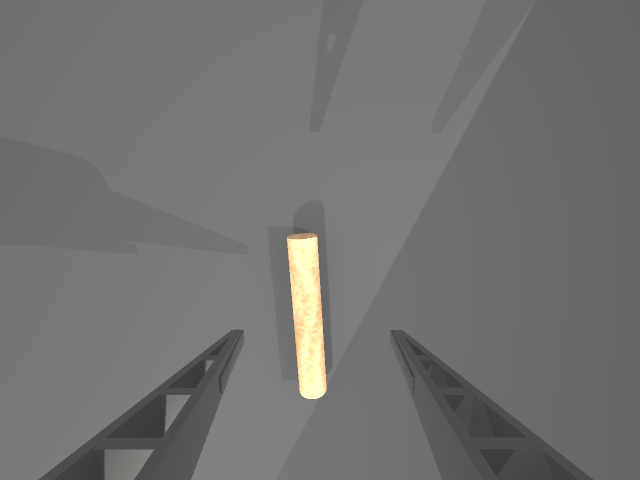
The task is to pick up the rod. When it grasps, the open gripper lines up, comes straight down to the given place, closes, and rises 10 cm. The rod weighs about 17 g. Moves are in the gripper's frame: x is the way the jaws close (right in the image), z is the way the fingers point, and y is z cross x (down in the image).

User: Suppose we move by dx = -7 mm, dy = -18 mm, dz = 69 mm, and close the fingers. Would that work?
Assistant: Yes.

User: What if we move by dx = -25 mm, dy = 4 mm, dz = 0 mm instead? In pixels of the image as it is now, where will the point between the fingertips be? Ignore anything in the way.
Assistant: [257, 345]

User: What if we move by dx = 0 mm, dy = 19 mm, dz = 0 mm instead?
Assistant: [317, 376]
